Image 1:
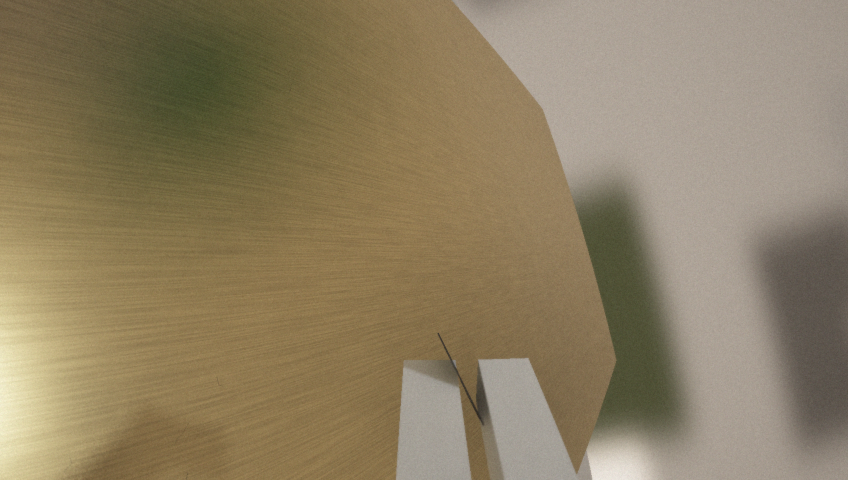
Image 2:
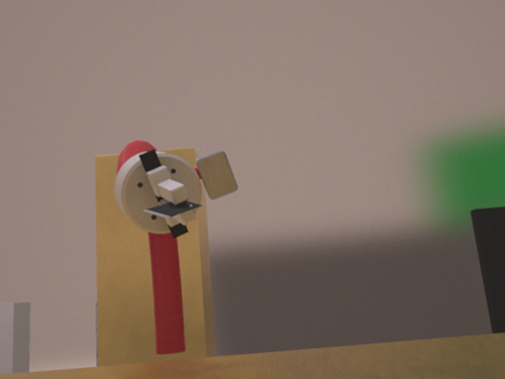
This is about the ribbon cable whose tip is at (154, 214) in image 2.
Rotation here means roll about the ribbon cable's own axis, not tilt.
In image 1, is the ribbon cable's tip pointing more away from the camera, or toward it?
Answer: away
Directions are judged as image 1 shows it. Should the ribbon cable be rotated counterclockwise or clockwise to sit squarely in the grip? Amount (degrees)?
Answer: clockwise, 23 degrees
